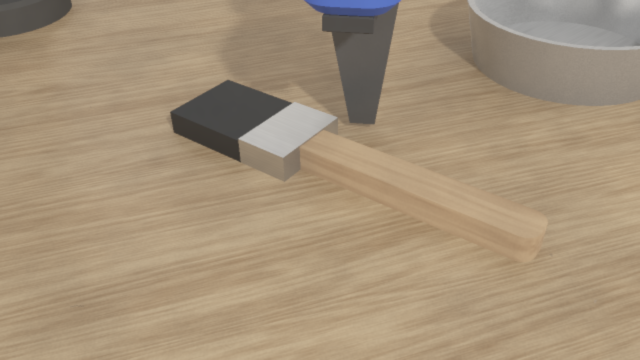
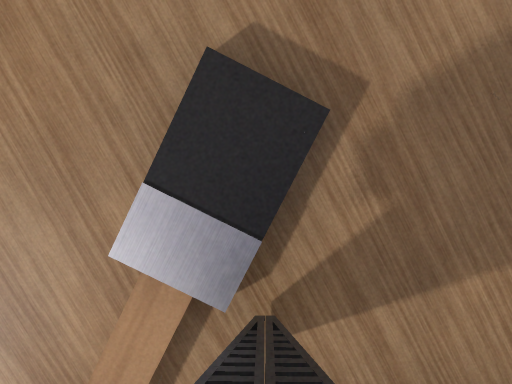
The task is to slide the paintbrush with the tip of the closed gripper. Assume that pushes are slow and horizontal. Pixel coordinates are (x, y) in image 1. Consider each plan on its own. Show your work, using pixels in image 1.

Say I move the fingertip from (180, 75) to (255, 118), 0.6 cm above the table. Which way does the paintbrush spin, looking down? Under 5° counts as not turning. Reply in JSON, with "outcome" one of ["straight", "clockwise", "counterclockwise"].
Center of mass: (315, 150)
Looking along the push, its line passes 0.1 cm right of the center of mass.
That leaves almost no lever to turn it.
Answer: {"outcome": "straight"}

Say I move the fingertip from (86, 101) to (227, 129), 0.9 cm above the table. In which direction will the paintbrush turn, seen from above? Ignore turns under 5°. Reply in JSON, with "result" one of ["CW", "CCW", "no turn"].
Center of mass: (315, 150)
Looking along the push, its line passes 0.1 cm right of the center of mass.
That leaves almost no lever to turn it.
Answer: {"result": "no turn"}

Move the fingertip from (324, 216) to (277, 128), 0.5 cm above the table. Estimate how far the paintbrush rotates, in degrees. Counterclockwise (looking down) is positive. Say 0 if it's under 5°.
Center of mass: (315, 150)
Looking along the push, its line passes 1.1 cm left of the center of mass.
Pushing on the left turns it clockwise.
Answer: -14

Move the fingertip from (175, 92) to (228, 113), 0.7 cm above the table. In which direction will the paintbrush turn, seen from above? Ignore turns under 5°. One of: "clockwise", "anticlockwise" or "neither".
Center of mass: (315, 150)
The line of the push goes through the center of mass.
That leaves almost no lever to turn it.
Answer: neither

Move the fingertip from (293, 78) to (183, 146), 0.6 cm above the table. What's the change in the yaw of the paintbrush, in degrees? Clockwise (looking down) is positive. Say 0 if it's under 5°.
Center of mass: (315, 150)
Looking along the push, its line passes 5.2 cm right of the center of mass.
Pushing on the right turns it counterclockwise.
Answer: -31

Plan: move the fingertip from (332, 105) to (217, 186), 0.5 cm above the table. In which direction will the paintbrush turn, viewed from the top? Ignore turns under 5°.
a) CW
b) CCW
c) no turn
Center of mass: (315, 150)
Looking along the push, its line passes 1.9 cm right of the center of mass.
Pushing on the right turns it counterclockwise.
Answer: b
